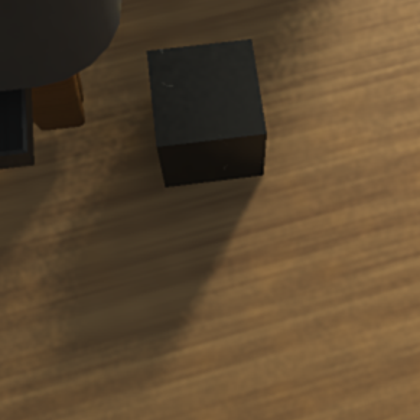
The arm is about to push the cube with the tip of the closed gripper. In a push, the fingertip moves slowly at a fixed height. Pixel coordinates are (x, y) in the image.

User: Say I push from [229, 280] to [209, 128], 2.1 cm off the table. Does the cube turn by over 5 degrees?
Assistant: No
